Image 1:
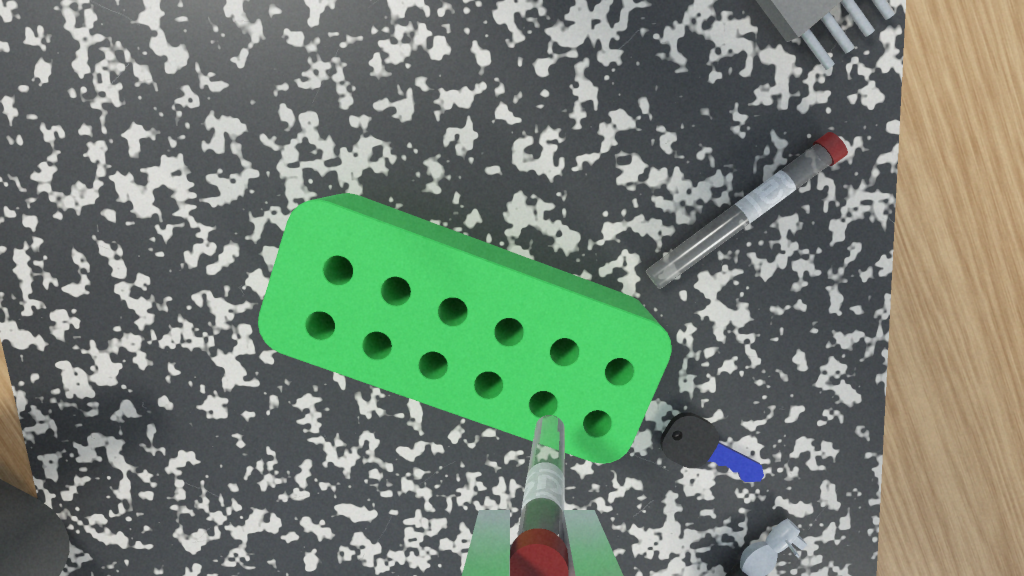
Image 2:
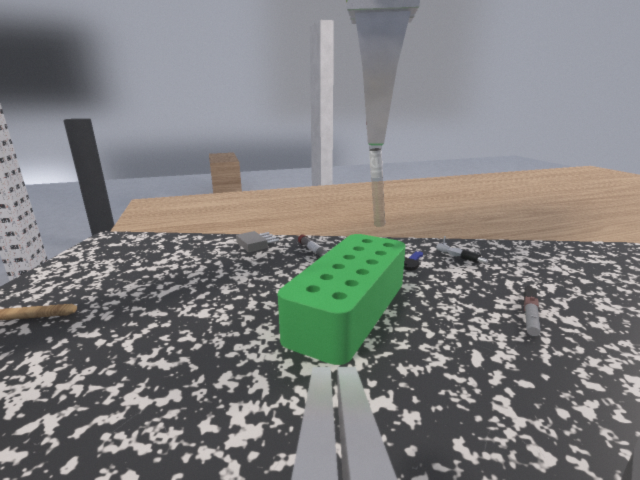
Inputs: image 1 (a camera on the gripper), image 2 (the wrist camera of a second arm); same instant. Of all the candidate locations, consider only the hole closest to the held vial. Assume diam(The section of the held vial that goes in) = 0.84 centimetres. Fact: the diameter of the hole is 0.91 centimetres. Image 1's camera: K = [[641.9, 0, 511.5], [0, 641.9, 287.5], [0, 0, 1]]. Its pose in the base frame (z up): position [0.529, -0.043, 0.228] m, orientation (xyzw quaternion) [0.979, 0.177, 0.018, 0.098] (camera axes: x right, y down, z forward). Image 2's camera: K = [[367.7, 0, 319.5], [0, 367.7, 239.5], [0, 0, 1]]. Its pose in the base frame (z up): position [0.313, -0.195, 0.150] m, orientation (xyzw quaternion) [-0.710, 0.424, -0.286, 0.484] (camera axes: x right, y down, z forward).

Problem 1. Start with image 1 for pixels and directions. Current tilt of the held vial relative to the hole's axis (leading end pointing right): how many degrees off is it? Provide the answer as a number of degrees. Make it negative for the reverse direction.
+4
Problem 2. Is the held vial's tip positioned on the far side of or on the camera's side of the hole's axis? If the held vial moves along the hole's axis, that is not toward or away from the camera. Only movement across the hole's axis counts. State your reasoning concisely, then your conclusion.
Image 1: leading end at (550, 428), hole at (543, 404)
Image 2: leading end at (379, 224), hole at (380, 252)
Let g be the gap along the axis, d the offset away from image 1's camera, and s the offset to the right in image 1
s ≈ 1.0 mm
In image 1 it looks 6.8 mm out along the axis: 0.37 g + 0.93 d - 0.01 s = 6.8
In image 2 it looks 20.9 mm out along the axis: 0.92 g + 0.07 d + 0.39 s = 20.9
Solving: g = 22.4 mm, d = -1.6 mm
Answer: Camera's side
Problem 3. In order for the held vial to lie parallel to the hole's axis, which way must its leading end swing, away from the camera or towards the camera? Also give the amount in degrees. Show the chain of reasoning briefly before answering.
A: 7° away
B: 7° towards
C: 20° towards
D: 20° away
Leading end at (550, 428)
50 mm back along its center line: (543, 504)
If it were straight, that would be at (564, 529)
The difference has a component of 26.3 px towards the camera
At about 4.44 px/mm, that's 26.3 / 4.44 = 5.9 mm
Its tail end leans asin(5.9 / 50) = 7° that way, so its leading end points away from the camera
Answer: B
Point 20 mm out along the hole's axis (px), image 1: (546, 431)
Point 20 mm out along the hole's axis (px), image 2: (382, 228)
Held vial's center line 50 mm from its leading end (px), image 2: (375, 159)
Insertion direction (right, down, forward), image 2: [0.00, 0.93, 0.37]
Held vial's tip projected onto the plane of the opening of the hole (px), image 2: (378, 252)
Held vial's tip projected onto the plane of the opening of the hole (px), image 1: (545, 399)
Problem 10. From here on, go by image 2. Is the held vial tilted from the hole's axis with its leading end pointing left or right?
Right
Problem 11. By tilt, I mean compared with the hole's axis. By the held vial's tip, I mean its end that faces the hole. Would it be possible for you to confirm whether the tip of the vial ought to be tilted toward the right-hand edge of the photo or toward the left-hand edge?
It ought to be tilted toward the left-hand edge.
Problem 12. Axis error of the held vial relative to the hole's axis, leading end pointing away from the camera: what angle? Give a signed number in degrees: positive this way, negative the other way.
+5
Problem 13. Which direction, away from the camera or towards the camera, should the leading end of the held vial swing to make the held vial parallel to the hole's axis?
Towards
